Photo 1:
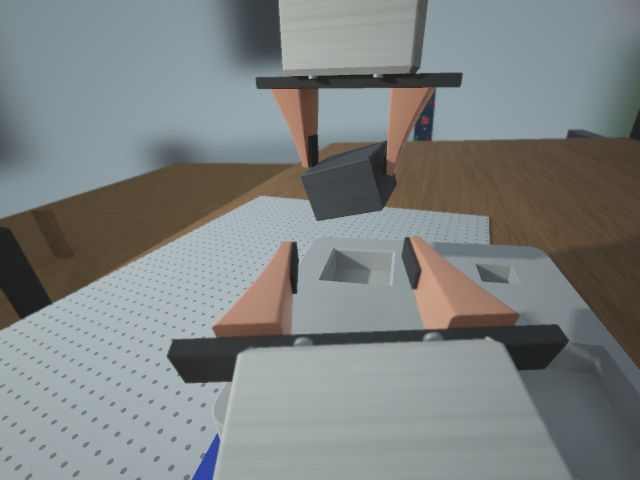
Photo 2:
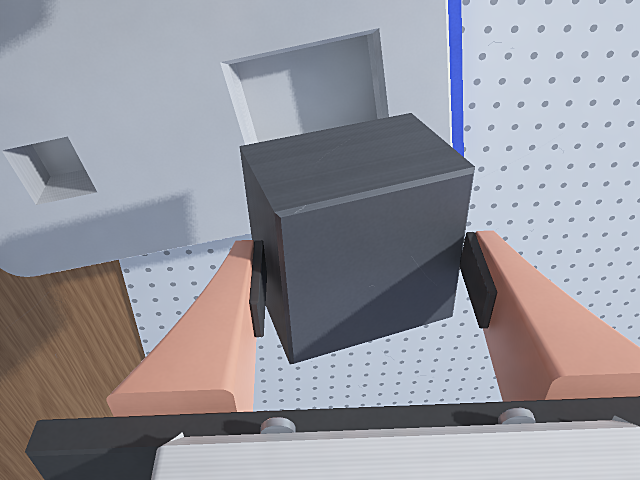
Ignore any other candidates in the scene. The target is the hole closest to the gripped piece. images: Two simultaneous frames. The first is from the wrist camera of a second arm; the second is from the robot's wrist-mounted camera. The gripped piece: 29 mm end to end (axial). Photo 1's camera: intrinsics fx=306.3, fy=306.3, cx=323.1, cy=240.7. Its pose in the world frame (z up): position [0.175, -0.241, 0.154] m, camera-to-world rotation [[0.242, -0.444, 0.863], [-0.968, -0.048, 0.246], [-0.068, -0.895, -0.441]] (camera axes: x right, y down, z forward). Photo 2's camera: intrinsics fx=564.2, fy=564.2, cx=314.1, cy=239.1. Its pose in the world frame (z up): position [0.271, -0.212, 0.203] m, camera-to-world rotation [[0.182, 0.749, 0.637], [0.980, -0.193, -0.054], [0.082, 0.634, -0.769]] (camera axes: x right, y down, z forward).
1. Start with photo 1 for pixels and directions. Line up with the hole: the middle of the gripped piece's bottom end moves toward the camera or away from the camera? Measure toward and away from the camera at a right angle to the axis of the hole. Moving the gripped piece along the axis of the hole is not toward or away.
toward
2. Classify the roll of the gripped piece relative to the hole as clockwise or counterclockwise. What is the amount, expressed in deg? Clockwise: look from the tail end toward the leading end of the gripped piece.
8.8° clockwise
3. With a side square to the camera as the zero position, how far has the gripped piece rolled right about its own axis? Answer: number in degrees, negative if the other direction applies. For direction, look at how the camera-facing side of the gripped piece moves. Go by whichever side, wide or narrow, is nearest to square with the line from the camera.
-22.2
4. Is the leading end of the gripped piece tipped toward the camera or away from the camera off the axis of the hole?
toward
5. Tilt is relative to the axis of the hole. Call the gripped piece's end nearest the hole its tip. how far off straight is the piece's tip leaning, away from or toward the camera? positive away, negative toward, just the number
-1.9°
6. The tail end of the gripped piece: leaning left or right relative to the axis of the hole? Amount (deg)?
14.8° left
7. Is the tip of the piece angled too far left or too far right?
Too far right
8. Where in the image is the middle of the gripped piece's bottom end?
x=358, y=203
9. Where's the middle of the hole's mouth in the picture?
x=359, y=264
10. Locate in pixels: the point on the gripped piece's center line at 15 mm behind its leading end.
x=351, y=180
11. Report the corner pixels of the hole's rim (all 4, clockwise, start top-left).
x=335, y=248, x=392, y=251, x=389, y=284, x=321, y=278
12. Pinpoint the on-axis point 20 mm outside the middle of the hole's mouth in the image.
x=359, y=237
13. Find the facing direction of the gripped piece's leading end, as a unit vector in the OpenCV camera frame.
[0.32, 0.87, 0.37]
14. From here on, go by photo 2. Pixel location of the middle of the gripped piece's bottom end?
x=329, y=203
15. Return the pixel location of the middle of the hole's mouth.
x=313, y=117
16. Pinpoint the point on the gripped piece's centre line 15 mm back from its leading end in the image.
x=352, y=236
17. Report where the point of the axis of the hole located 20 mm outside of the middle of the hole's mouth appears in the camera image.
x=319, y=150
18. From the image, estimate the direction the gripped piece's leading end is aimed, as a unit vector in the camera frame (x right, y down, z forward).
[-0.33, -0.56, 0.76]
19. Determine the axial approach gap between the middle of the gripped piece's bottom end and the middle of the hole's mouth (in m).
0.043
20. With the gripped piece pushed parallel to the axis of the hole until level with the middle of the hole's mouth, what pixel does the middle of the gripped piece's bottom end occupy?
x=315, y=121
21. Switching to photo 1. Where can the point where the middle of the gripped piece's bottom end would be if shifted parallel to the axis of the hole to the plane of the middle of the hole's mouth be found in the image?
x=359, y=263
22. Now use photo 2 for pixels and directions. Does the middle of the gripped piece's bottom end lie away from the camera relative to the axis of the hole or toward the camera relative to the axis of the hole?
away
